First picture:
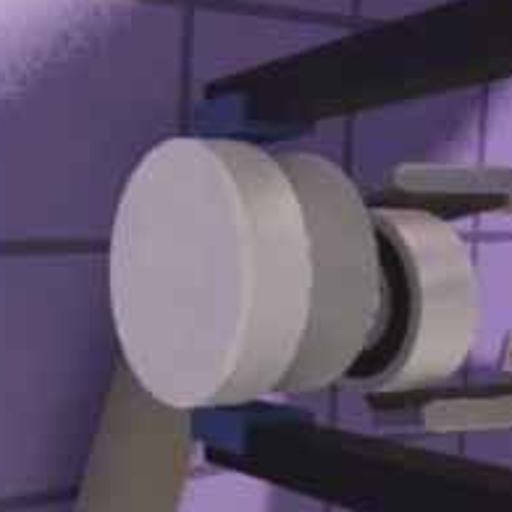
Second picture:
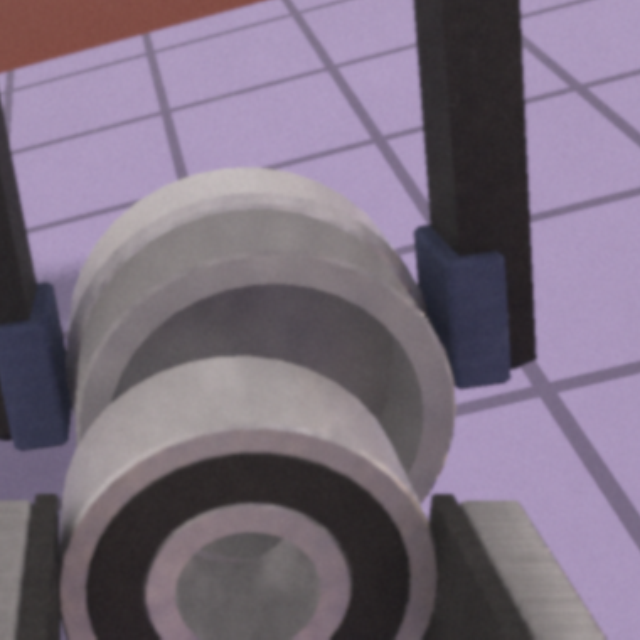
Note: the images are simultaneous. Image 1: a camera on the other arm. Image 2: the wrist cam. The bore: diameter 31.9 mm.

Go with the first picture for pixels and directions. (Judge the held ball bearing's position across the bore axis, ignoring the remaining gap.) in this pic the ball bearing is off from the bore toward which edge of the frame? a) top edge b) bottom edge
b
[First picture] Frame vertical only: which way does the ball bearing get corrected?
Toward the top
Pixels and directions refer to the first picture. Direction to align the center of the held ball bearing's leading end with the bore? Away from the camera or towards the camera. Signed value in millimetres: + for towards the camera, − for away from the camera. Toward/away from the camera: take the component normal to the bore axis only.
1
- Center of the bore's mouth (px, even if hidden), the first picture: (298, 272)
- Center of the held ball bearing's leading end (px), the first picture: (354, 300)
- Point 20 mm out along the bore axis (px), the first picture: (396, 271)
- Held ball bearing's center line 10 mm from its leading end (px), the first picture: (402, 299)
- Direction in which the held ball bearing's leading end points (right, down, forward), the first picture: [-0.93, 0.01, -0.36]
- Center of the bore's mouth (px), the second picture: (265, 428)
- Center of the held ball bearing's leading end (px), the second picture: (231, 508)
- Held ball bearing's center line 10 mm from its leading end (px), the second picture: (245, 580)
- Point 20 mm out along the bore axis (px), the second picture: (299, 553)
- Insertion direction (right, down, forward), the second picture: [0.00, -0.34, 0.94]
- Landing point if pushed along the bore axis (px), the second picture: (218, 440)
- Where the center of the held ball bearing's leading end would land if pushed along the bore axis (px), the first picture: (296, 301)
